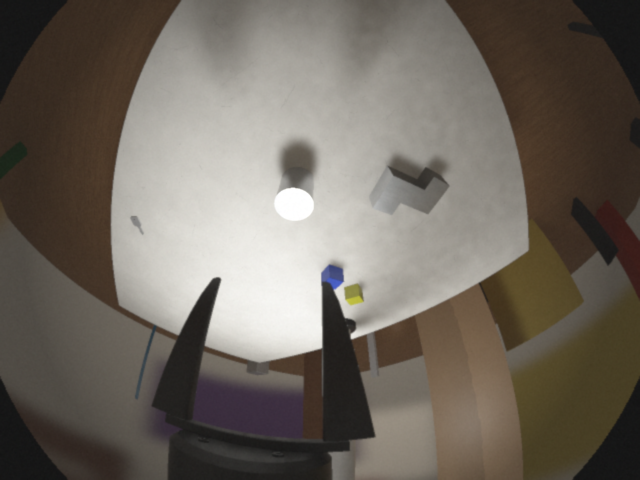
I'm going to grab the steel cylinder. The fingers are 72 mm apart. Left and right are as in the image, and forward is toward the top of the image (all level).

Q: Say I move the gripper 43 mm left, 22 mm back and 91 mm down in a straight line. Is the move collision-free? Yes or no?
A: Yes
